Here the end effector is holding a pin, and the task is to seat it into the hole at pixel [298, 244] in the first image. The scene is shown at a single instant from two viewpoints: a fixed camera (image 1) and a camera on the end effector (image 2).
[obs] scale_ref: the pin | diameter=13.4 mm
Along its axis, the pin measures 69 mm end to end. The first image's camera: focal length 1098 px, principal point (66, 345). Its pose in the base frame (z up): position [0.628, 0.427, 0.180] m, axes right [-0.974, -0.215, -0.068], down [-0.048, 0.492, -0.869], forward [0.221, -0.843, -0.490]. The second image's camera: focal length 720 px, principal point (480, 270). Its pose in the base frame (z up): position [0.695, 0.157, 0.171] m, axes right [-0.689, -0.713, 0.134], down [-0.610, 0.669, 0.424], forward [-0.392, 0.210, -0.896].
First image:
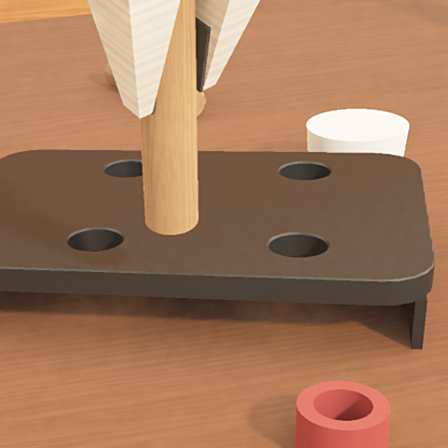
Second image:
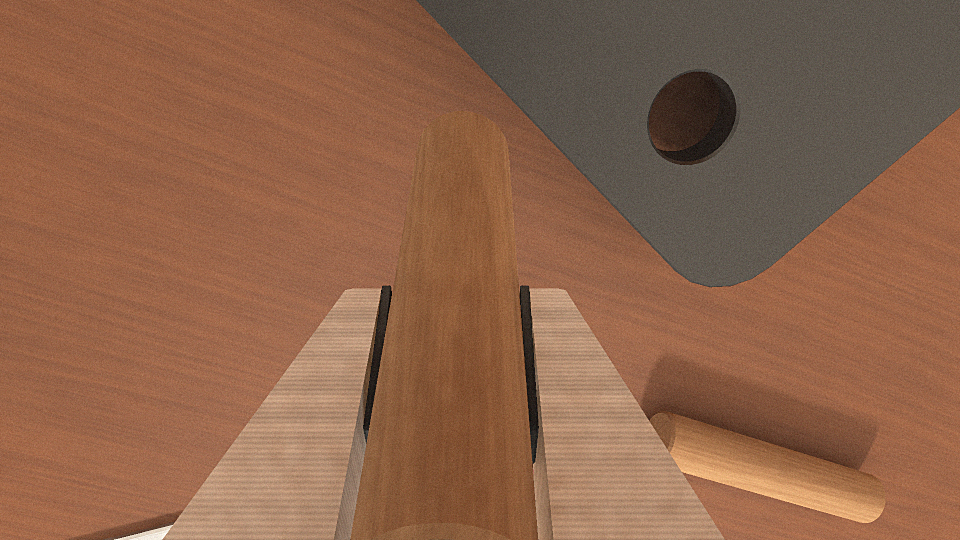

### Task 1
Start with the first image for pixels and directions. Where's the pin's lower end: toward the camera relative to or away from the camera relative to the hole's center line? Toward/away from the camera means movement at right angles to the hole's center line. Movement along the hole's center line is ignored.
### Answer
Toward

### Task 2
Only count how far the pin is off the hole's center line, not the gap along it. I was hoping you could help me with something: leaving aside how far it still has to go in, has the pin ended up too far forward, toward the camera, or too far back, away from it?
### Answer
forward

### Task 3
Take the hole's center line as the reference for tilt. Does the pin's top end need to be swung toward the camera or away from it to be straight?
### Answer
The top end needs to be swung away from the camera.

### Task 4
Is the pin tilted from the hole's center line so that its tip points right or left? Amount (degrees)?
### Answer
Left, 0.2°
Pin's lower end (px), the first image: (171, 221)
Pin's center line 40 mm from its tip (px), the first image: (166, 79)
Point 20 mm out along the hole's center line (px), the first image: (300, 177)
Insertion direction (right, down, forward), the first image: [0.07, 0.87, 0.49]
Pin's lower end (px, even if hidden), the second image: (462, 152)
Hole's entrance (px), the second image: (693, 118)
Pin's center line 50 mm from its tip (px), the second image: (451, 392)
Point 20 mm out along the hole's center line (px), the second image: (745, 148)
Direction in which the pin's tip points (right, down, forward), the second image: [0.00, -0.56, 0.83]
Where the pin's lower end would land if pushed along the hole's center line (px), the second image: (449, 120)
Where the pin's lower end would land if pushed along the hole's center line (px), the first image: (173, 289)

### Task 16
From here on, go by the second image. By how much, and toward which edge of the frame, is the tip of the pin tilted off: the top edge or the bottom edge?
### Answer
9.0° toward the top edge

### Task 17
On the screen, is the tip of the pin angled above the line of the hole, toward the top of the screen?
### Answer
Yes
